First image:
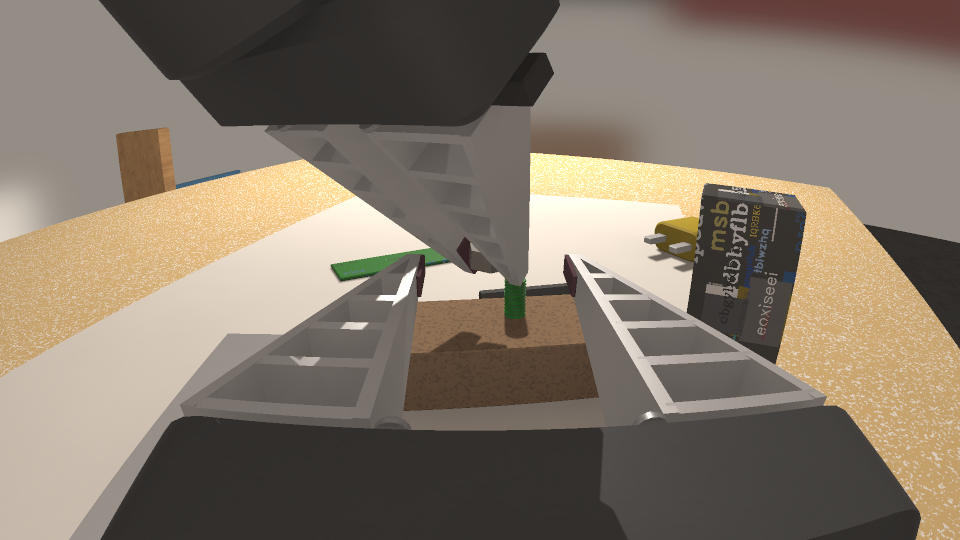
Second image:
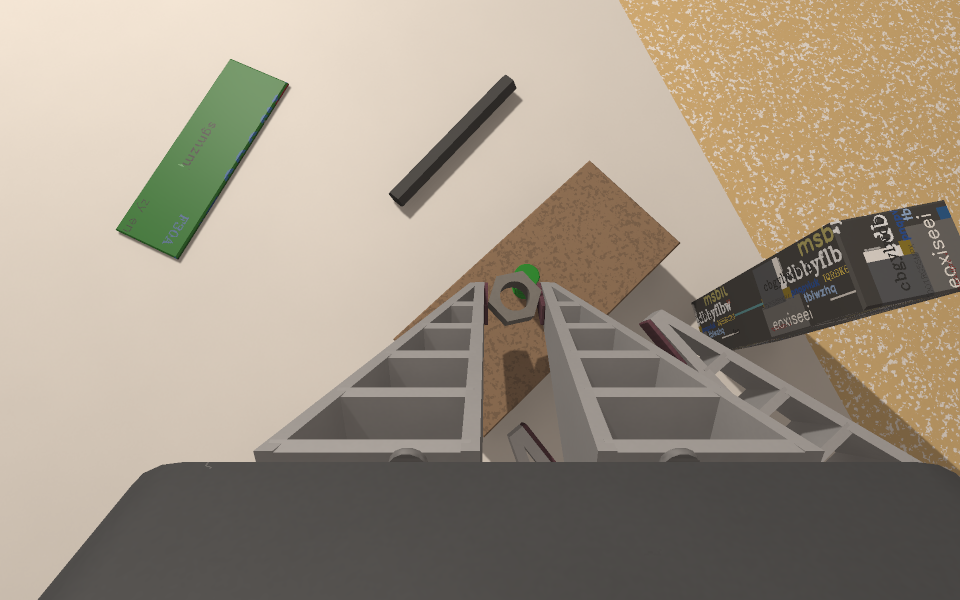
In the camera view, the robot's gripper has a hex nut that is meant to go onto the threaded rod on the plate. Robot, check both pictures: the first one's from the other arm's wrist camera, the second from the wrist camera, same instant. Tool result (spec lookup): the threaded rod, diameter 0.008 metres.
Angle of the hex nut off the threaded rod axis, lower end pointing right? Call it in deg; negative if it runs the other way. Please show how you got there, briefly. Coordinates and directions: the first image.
Lower end at [488, 265]
10 mm back along its center line: [490, 238]
If it were straight, that would be at [488, 237]
The difference has a component of 1.9 px right
At about 2.97 px/mm, that's 1.9 / 2.97 = 0.6 mm
Its back end leans asin(0.6 / 10) = 3° that way, so its lower end points left
So: -3
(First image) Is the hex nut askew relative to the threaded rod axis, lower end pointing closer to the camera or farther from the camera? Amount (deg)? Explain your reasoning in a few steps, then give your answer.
If it were straight, the hex nut would be seen about 70° from end-on
It's seen about 68° from end-on
Its back end leans 70 - 68 = 2° closer to the camera, so its lower end points farther from the camera
So: Farther, 2°
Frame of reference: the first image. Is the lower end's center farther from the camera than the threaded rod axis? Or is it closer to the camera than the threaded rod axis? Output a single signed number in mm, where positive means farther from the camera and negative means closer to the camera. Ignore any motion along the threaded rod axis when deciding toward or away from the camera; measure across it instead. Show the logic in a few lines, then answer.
The first image: lower end at [488, 265], threaded rod at [515, 279]
The second image: lower end at [512, 301], threaded rod at [526, 275]
Let g be the gap along the axis, d the offset away from the first image's camera, and s the offset to the right in the first image
s ≈ -9.5 mm
In the first image it looks 4.5 mm out along the axis: 0.93 g + 0.36 d + 0.01 s = 4.5
In the second image it looks -2.1 mm across the axis (right is positive): -0.77 d + 0.63 s = -2.1
Solving: g = 6.9 mm, d = -5.0 mm
So: -5.0
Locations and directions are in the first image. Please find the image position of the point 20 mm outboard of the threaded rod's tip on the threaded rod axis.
[516, 225]
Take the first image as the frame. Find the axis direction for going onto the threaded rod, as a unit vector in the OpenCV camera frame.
[0.01, 0.94, 0.34]
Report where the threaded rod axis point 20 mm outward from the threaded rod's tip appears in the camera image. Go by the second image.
[532, 254]
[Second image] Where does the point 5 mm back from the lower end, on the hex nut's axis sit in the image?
[514, 297]
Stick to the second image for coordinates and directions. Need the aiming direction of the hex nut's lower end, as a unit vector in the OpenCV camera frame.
[-0.08, 0.24, 0.97]
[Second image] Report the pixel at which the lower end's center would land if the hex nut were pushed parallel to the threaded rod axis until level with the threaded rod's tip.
[511, 306]
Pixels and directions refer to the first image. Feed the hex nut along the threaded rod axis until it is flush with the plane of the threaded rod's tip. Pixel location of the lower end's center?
[488, 284]
